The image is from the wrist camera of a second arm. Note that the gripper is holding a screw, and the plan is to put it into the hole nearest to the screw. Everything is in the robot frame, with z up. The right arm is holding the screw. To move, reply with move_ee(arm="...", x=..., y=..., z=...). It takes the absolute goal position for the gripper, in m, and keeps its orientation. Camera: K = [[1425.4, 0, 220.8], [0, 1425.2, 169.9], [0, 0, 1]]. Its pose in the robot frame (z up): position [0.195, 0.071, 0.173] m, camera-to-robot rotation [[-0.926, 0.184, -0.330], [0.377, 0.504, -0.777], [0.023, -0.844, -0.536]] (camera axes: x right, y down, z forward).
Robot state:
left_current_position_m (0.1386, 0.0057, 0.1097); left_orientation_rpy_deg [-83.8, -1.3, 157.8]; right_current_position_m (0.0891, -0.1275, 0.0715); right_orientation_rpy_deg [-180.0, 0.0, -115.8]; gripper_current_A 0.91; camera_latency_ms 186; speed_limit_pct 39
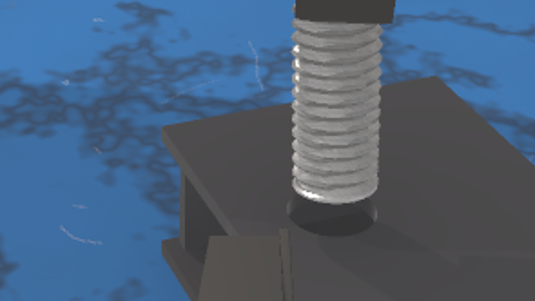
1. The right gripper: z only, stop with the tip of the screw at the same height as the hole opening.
move_ee(arm="right", x=0.0891, y=-0.1275, z=0.0636)

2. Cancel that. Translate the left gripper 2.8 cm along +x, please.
move_ee(arm="left", x=0.1666, y=0.0057, z=0.1097)
